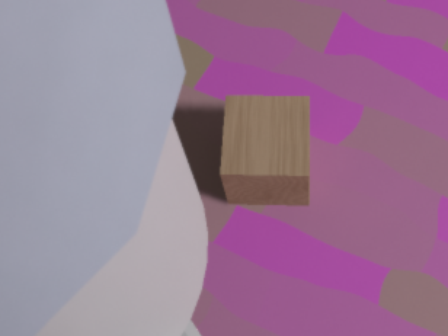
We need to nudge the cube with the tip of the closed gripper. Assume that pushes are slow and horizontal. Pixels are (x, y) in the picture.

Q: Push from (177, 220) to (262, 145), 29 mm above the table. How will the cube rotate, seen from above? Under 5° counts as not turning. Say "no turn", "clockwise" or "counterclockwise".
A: no turn
